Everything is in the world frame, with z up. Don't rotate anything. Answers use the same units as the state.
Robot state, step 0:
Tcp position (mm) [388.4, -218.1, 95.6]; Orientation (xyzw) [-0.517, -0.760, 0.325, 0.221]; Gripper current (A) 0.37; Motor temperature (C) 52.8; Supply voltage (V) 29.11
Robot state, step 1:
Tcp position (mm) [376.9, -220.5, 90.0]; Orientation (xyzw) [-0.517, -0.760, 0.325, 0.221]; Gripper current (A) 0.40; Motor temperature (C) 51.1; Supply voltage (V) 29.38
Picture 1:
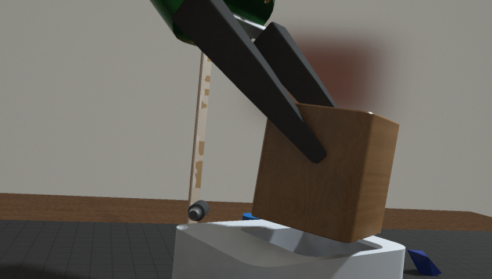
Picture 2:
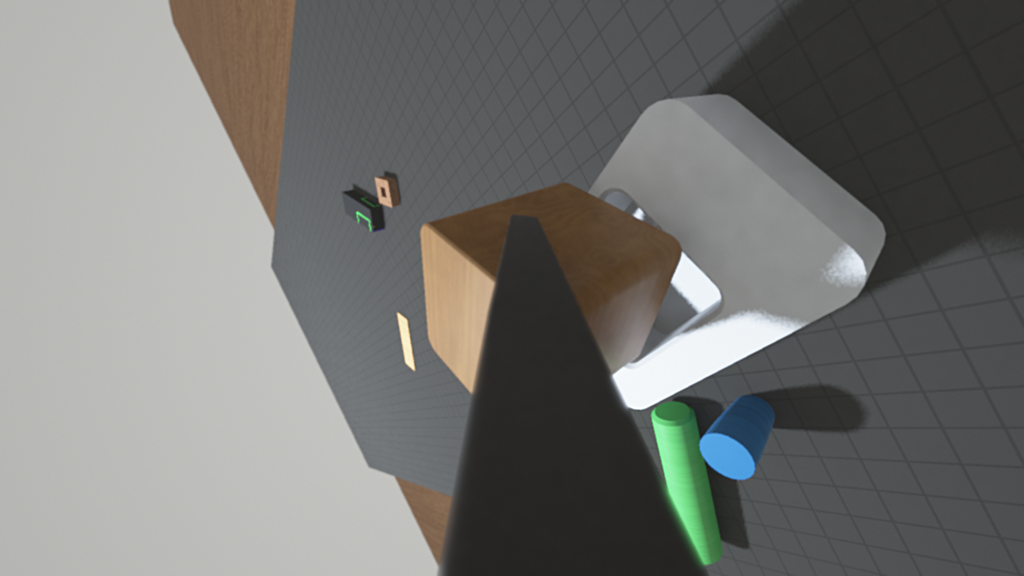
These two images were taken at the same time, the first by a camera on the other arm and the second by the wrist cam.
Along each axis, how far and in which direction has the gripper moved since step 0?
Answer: [-11.5, -2.4, -5.6]

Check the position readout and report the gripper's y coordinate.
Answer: -220.5 mm

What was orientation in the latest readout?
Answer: [-0.517, -0.760, 0.325, 0.221]

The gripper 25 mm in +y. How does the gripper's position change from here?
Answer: [0.0, 25.0, 0.0]
